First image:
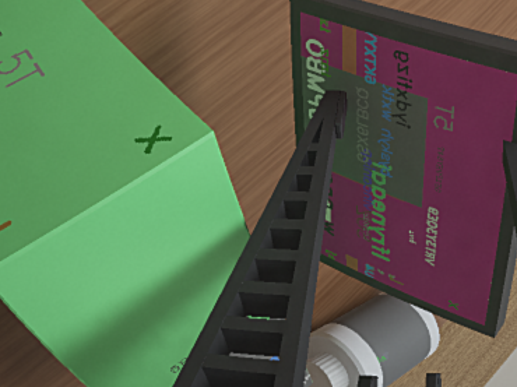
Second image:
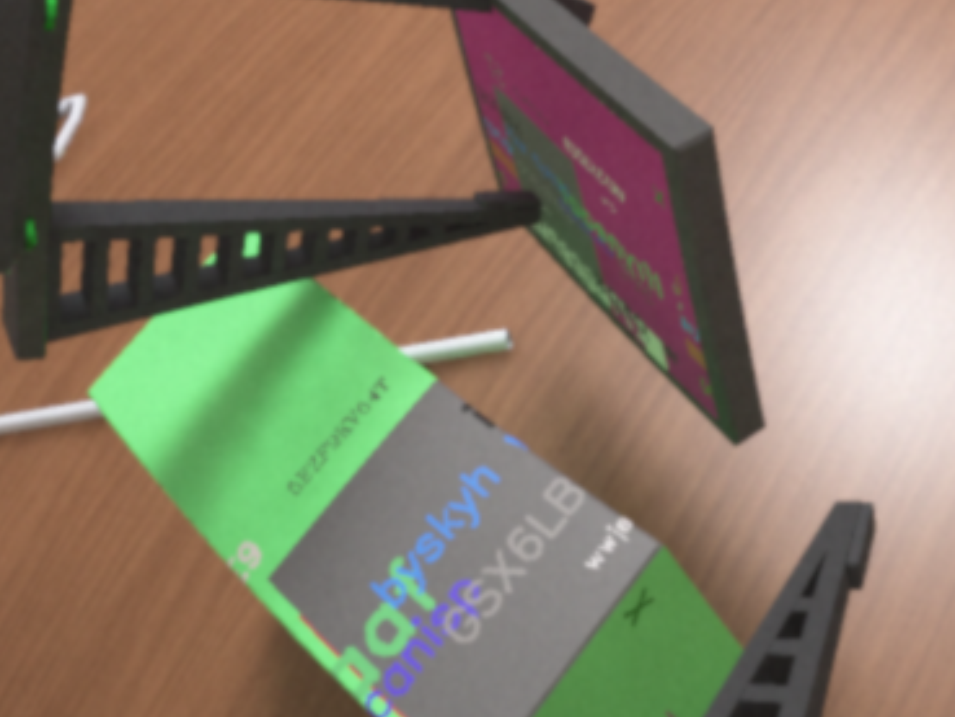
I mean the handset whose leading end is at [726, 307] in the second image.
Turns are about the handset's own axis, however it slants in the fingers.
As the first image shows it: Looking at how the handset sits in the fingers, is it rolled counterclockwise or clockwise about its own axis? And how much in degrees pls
30.9° clockwise

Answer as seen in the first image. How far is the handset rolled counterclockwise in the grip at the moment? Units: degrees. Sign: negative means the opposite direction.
-30.9

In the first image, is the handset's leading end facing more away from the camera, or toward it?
away
